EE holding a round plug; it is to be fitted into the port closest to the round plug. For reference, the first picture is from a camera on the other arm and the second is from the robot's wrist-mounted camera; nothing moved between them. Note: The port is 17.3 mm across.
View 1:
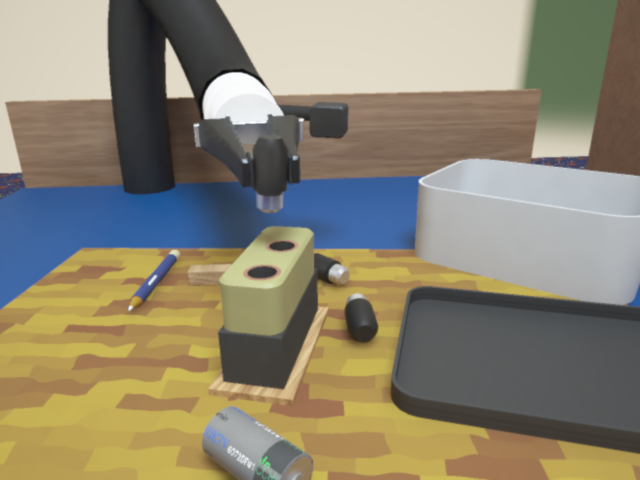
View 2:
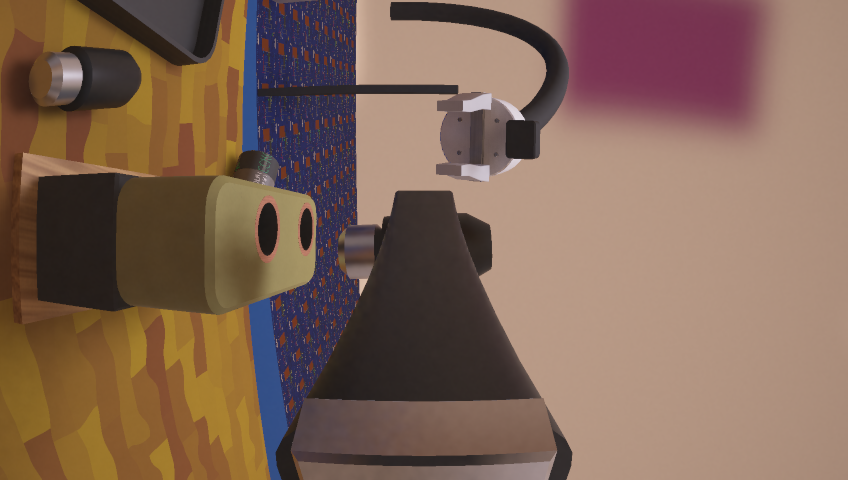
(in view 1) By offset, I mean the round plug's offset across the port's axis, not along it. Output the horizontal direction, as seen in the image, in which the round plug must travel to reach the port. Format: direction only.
right
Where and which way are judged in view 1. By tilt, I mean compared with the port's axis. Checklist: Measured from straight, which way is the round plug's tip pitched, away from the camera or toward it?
The tip is pitched 1.9° away from the camera.
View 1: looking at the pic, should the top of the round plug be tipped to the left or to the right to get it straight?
left
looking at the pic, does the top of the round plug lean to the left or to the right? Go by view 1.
right
